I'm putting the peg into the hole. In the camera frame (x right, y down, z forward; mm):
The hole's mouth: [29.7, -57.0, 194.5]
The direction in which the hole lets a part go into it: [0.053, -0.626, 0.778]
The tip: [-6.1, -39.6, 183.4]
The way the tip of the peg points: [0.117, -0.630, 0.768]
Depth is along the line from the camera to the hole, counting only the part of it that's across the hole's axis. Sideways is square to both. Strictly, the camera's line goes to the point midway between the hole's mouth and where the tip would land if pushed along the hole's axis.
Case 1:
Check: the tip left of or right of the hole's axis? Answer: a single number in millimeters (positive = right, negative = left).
-34.9

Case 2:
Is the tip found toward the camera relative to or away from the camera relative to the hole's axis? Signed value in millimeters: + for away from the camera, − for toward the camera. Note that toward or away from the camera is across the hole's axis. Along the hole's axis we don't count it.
+5.5

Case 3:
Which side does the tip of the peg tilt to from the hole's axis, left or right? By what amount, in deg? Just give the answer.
right, 4 degrees
